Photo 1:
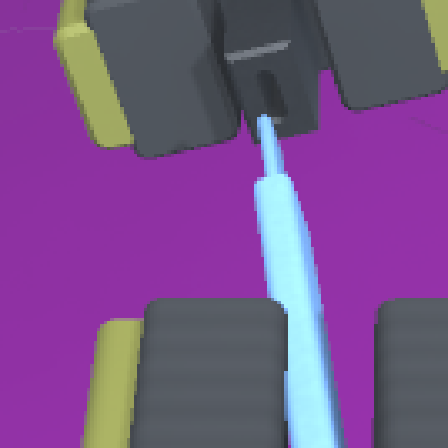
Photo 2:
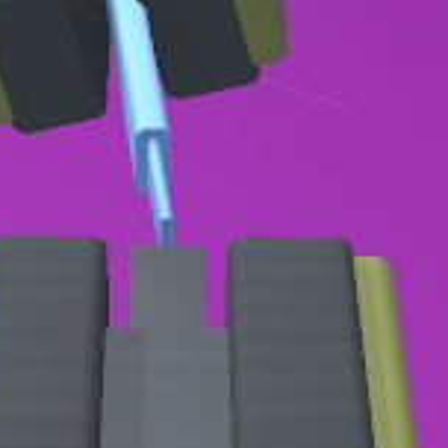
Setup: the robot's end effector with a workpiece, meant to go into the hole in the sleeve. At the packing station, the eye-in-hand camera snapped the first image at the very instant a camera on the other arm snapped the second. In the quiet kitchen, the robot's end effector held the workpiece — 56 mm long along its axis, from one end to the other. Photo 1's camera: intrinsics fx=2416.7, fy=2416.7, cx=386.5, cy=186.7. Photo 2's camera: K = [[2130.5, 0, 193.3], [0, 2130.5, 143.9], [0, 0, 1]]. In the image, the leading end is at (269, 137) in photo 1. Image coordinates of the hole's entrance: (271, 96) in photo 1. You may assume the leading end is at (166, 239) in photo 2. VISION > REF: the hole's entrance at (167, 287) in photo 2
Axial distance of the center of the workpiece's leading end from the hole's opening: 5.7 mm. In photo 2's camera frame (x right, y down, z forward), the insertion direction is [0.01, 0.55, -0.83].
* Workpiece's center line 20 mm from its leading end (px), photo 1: (294, 294)
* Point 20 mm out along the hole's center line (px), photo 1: (263, 254)
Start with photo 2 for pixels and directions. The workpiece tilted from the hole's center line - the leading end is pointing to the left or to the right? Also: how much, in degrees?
Right, 6°
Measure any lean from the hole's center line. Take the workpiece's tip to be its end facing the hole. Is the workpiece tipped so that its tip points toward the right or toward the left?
Its tip points toward the right.
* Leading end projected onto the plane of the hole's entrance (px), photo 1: (271, 95)
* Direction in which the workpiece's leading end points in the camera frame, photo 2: [0.12, 0.55, -0.82]
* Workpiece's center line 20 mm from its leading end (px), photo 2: (140, 92)
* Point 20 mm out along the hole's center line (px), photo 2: (168, 132)
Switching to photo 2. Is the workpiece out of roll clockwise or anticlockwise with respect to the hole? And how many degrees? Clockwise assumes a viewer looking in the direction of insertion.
0°
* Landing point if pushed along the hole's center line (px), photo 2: (166, 286)
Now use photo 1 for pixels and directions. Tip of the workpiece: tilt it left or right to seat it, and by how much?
Right by 6°
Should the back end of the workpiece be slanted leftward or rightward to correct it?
It should be slanted leftward.
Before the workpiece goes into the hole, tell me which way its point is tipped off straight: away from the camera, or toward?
Away
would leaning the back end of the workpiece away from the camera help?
yes
